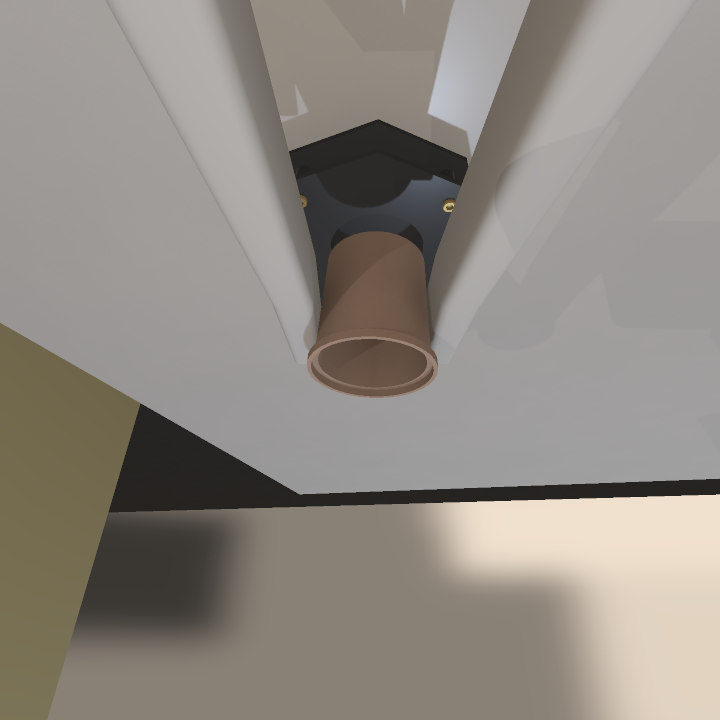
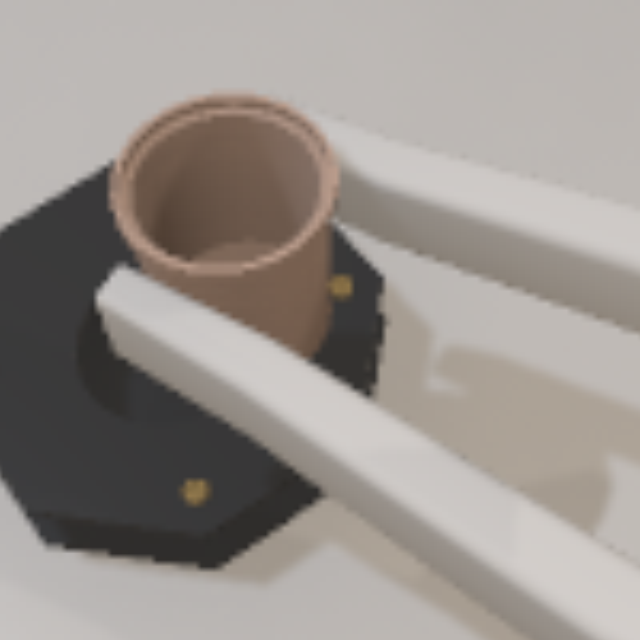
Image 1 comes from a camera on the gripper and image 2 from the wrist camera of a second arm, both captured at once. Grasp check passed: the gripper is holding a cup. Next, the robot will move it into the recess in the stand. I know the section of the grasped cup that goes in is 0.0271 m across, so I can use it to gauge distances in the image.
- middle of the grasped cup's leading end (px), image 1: (375, 266)
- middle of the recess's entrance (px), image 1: (376, 249)
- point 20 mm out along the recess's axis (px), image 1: (376, 296)
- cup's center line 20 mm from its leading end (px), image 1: (373, 326)
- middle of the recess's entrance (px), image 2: (165, 343)
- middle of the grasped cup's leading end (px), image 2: (244, 310)
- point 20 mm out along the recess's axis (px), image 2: (147, 280)
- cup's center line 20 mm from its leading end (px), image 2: (232, 234)
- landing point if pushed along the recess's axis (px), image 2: (259, 384)
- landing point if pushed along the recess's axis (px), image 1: (376, 207)
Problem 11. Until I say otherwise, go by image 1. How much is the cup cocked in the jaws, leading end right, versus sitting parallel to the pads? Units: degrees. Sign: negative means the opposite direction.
3
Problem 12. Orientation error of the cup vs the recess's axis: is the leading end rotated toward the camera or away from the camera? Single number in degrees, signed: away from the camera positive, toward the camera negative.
0
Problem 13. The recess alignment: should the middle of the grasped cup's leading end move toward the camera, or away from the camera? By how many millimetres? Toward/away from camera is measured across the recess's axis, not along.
away, 19 mm
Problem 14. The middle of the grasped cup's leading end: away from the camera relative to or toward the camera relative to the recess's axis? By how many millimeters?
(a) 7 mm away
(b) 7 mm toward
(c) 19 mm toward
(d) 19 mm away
c
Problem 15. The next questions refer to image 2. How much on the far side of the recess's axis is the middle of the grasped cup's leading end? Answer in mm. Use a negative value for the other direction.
-12
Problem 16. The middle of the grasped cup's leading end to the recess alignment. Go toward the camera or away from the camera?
away
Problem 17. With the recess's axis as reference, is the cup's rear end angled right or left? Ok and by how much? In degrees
right, 1 deg
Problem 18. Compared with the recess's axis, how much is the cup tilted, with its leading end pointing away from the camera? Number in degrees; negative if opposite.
-1
